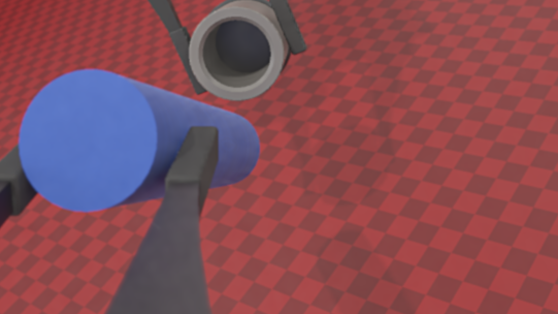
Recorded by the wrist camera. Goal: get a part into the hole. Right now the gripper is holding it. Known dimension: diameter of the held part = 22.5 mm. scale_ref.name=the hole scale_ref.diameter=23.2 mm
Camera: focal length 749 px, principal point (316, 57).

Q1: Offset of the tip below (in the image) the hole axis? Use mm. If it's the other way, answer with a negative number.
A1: 25.7

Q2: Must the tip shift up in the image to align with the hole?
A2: Yes
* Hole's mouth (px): (236, 54)

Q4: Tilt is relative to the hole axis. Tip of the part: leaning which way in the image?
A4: Right

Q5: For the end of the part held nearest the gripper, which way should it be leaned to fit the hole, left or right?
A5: right
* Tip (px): (223, 148)

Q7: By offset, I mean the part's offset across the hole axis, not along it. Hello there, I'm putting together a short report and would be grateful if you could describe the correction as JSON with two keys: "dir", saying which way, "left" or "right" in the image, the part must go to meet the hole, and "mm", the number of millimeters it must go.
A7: {"dir": "right", "mm": 1.4}

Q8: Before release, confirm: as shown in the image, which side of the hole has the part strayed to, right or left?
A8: Left
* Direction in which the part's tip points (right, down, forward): [0.07, 0.13, 0.99]
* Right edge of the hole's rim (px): (270, 54)

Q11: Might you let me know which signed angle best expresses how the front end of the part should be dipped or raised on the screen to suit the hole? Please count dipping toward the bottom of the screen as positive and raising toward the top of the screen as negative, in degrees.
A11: -16°

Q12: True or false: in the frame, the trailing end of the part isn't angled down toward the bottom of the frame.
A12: True
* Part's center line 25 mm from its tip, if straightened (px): (211, 173)
